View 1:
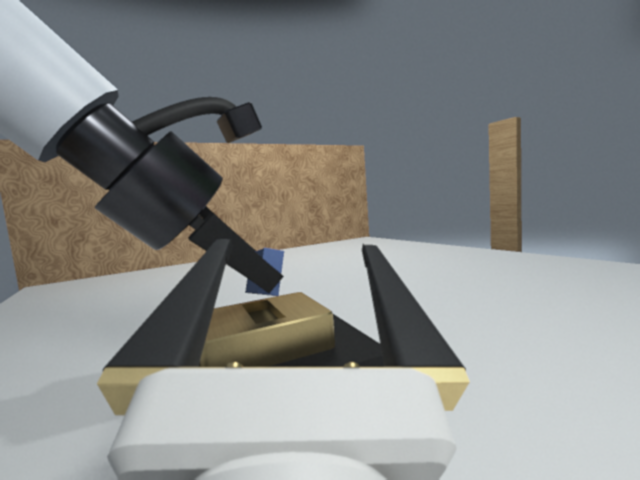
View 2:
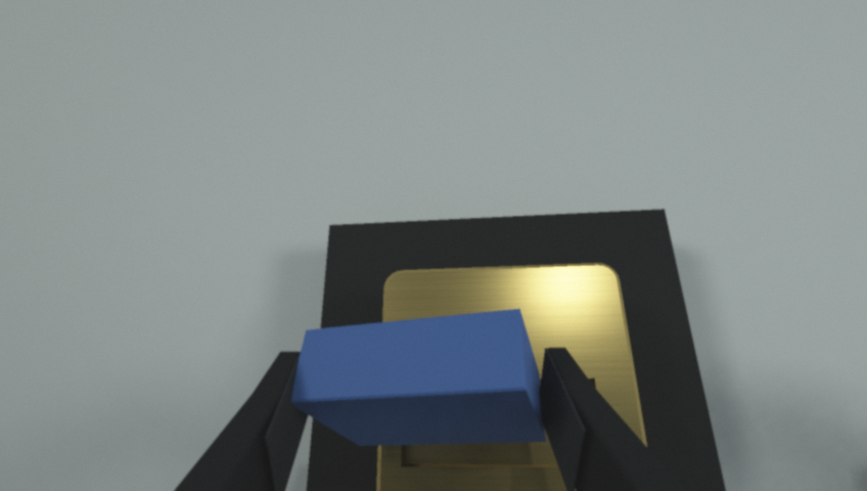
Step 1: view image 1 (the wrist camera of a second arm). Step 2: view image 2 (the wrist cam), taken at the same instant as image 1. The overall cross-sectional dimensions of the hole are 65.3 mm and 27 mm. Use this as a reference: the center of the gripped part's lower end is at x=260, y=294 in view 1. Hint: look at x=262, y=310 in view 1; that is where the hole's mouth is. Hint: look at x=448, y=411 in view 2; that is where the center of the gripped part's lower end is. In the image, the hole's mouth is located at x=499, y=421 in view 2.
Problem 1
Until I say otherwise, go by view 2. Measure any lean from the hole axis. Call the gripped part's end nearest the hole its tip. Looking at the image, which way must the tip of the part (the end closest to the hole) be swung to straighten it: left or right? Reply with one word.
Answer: left
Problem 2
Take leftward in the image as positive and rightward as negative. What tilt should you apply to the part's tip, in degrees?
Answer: 11°
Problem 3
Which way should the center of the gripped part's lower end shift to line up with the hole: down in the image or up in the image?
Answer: Down
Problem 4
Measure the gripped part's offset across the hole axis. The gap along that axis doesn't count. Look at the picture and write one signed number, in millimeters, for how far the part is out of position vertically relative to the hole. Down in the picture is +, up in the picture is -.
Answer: -3.3 mm
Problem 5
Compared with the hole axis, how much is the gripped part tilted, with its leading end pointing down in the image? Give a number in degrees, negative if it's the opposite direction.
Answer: 16
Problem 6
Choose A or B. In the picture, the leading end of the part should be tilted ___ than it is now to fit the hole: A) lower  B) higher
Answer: B
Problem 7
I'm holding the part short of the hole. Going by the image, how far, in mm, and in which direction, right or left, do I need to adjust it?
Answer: 15.9 mm, right
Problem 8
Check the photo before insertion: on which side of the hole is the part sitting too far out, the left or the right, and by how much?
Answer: The left, 15.9 mm
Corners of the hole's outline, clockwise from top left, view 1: x=241, y=304, x=267, y=299, x=286, y=317, x=255, y=324
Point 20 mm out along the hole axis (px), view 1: x=260, y=289
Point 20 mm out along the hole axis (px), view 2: x=501, y=422
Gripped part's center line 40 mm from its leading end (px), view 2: x=405, y=360
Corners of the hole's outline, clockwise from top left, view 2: x=402, y=380, x=594, y=378, x=606, y=467, x=401, y=466
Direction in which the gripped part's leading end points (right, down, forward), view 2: [0.29, 0.59, 0.75]
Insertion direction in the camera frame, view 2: [0.10, 0.36, 0.93]
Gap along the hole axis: 11.2 mm
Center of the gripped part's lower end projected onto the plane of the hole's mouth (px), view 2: x=451, y=411
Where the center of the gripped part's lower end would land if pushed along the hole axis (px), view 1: x=261, y=305
